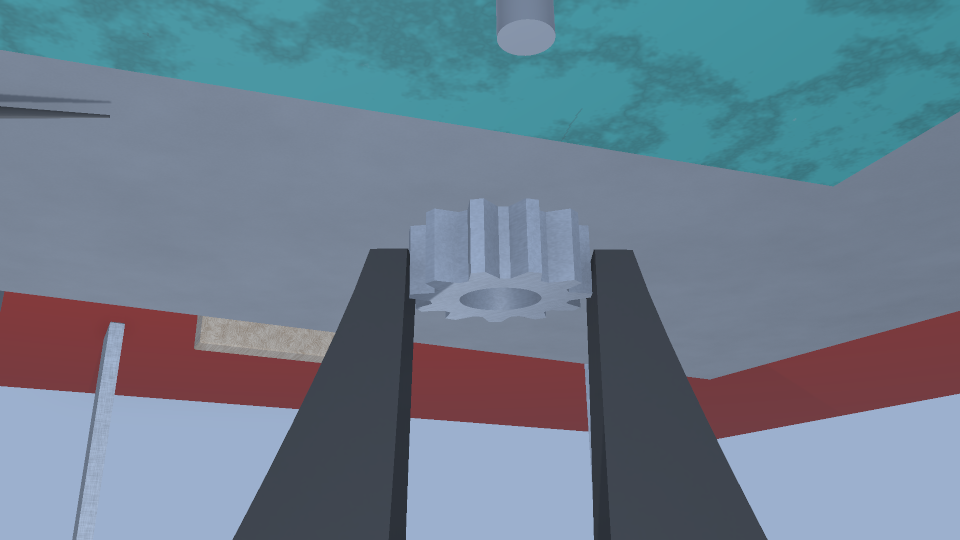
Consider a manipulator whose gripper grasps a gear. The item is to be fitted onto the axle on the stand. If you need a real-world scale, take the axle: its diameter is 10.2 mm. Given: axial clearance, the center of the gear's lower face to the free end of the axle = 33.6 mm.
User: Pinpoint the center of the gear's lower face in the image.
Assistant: [498, 232]
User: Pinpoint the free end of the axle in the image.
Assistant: [526, 38]
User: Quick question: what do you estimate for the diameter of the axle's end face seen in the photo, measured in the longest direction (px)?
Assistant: 59 px
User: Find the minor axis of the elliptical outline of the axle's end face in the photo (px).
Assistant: 36 px
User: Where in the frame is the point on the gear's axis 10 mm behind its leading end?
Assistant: [500, 289]
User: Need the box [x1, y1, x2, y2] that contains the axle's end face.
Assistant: [496, 19, 555, 55]
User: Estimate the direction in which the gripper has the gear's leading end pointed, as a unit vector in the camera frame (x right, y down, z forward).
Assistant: [-0.02, -0.95, 0.31]
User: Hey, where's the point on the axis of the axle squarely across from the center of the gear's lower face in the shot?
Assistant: [533, 213]
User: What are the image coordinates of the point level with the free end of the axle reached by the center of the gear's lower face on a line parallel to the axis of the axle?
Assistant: [494, 64]
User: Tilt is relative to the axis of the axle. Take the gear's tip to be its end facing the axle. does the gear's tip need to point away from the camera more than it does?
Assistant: yes
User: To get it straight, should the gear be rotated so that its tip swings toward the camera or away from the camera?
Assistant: Away from the camera
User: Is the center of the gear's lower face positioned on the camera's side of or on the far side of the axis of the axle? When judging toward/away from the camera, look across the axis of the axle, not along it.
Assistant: Far side
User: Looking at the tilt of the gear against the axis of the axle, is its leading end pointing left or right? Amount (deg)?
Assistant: 0°
